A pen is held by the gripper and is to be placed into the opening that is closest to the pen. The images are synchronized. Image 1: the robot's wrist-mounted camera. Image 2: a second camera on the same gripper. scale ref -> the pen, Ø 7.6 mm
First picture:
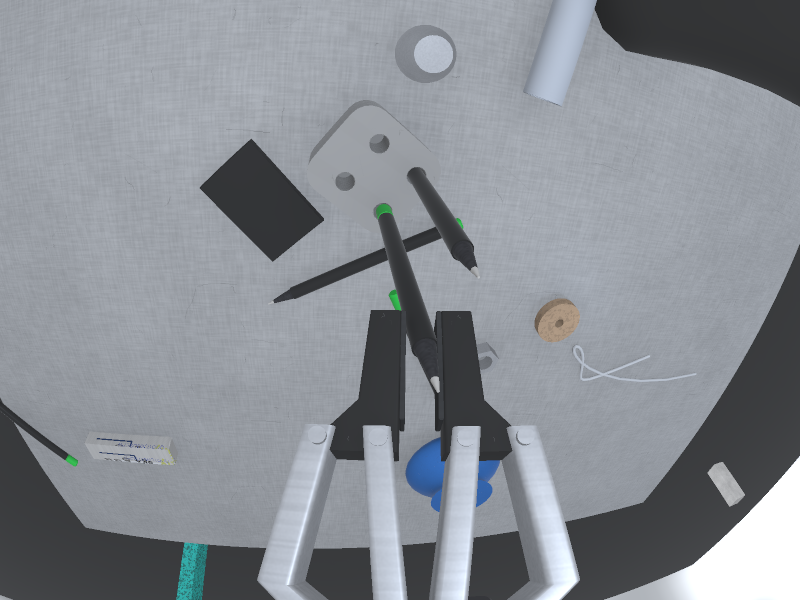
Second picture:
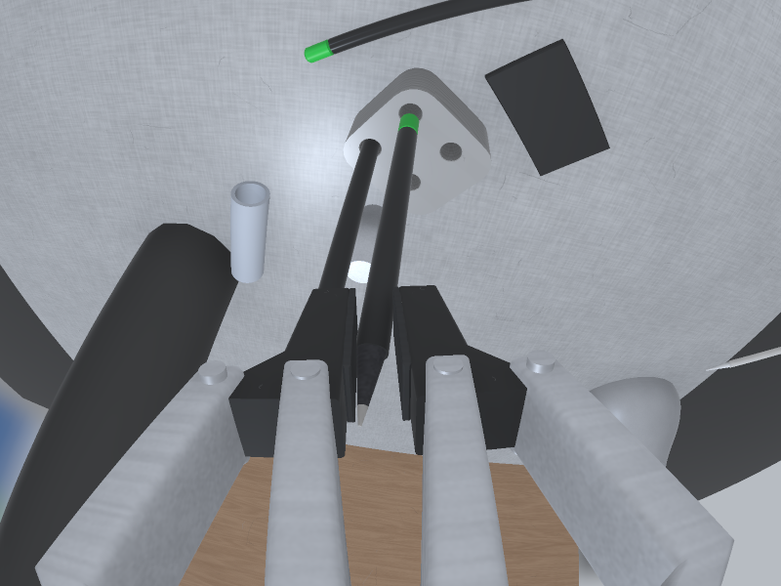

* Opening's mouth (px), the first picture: (382, 212)
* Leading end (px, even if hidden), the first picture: (383, 210)
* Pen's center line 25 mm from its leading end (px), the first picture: (389, 230)
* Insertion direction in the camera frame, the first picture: [-0.14, -0.53, 0.84]
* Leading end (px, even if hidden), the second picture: (409, 120)
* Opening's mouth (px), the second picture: (410, 113)
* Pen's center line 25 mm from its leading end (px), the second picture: (404, 152)
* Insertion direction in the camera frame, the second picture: [0.11, -0.76, 0.64]
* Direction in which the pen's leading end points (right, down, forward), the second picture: [0.11, -0.76, 0.64]
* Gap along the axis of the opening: 2.7 mm
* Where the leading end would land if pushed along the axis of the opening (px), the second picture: (410, 117)
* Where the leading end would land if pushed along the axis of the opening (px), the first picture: (382, 208)
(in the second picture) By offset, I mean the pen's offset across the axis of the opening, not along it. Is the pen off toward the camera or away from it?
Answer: away
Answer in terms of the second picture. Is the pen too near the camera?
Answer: No
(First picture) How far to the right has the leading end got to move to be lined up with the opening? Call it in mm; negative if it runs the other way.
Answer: -0.5
